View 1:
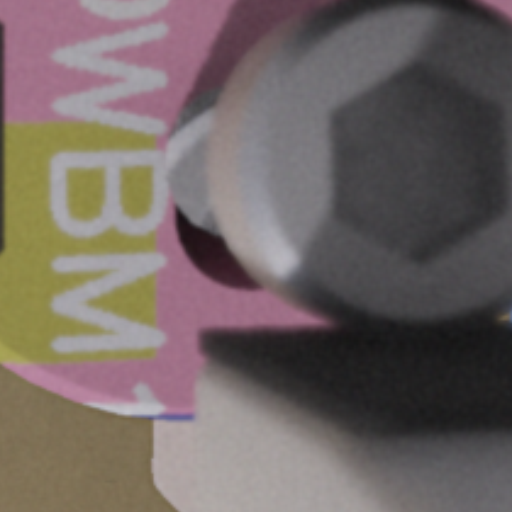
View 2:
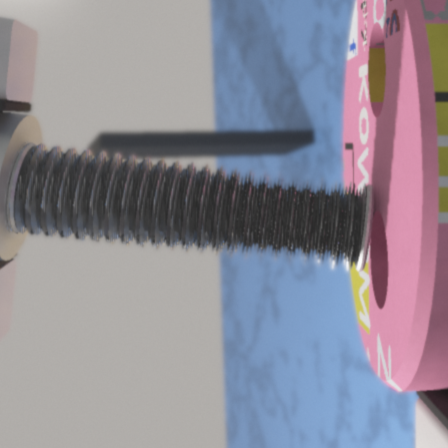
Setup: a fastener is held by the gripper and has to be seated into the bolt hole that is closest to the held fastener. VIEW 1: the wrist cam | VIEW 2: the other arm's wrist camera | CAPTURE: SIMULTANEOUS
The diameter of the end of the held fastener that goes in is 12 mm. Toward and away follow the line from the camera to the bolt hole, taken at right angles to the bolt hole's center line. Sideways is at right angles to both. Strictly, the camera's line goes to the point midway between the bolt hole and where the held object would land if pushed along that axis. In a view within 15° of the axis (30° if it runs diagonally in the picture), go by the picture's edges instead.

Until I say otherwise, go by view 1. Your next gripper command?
Tilt the fastener's tail end 4 degrees toward the bottom of the picture and 9 degrees to the far side, pivoting on its tip. Move the fastener 0.27 cm toward the bottom of the picture and 0.33 cm to the far side. Then push it straight in.

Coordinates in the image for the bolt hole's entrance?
(253, 210)

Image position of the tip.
(238, 161)

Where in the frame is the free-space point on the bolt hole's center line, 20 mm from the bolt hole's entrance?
(333, 255)

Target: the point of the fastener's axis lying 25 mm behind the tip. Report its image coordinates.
(301, 161)

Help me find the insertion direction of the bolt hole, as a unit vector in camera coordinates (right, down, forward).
[-0.24, -0.07, 0.97]

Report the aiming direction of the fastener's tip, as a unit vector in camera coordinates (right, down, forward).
[-0.14, 0.07, 0.99]

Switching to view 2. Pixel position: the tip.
(368, 227)

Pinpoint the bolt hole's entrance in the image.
(378, 259)

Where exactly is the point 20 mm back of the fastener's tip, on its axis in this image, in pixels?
(216, 210)

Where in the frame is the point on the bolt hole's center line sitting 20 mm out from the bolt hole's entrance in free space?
(223, 265)

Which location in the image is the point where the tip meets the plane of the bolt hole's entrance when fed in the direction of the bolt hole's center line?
(376, 227)

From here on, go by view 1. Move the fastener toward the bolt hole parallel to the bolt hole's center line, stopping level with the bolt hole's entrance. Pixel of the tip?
(234, 159)
